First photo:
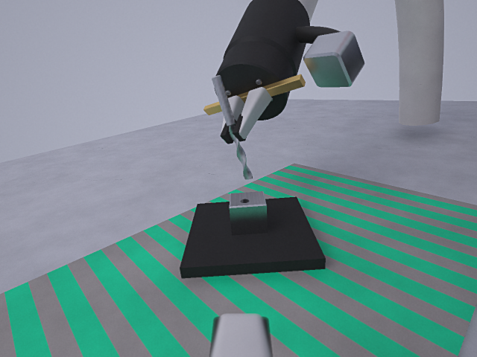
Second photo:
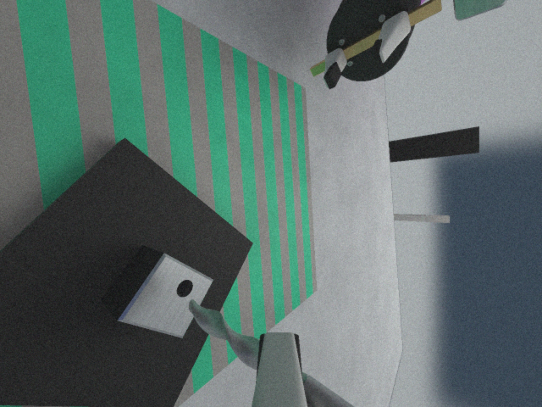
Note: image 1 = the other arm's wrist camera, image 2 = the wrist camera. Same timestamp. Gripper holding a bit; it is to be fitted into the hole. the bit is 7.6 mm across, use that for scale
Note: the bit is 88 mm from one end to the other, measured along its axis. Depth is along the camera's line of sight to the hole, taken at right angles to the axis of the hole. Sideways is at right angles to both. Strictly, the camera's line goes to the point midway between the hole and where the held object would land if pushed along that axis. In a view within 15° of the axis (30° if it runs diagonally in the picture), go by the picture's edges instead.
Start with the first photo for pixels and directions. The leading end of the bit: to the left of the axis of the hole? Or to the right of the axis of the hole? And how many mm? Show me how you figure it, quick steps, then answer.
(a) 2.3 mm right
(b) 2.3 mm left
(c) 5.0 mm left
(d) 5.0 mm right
Leading end at (248, 178), hole at (244, 201)
Gap along the axis ≈ 19.3 mm
Pushed straight in, it lands at (250, 198)
Its miss has a component of 5.6 px right
Scale that way ≈ 1.12 px/mm
Offset = 5.6 / 1.12 = 5.0 mm
Final answer: d
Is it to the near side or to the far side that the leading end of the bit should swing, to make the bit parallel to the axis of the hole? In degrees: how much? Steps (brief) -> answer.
If it were straight, the bit would be seen about 68° from end-on
It's seen about 74° from end-on
Its tail end leans 74 - 68 = 6° to the far side, so its leading end points to the near side
Final answer: Far side, 6°
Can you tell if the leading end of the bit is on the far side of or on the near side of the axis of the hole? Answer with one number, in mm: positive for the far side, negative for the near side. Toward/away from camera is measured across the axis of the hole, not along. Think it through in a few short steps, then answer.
The first photo: leading end at (248, 178), hole at (244, 201)
The second photo: leading end at (192, 306), hole at (185, 288)
Let g be the gap along the axis, d the offset away from the first photo's camera, and s the offset to the right in the first photo
s ≈ 5.0 mm
In the first photo it looks 19.0 mm out along the axis: 0.89 g + 0.45 d - 0.01 s = 19.0
In the second photo it looks 4.3 mm across the axis (down is positive): 1.0 d + 0.04 s = 4.3
Solving: g = 19.3 mm, d = 4.1 mm
Final answer: 4.1
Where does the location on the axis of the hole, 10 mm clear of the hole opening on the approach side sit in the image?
(244, 190)
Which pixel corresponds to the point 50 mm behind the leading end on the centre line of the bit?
(231, 123)
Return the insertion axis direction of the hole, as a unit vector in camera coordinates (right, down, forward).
[0.07, 0.93, 0.37]
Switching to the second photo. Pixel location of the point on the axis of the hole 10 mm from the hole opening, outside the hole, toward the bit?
(195, 294)
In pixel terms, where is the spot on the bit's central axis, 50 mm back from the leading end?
(306, 392)
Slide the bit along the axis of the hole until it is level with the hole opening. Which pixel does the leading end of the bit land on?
(171, 293)
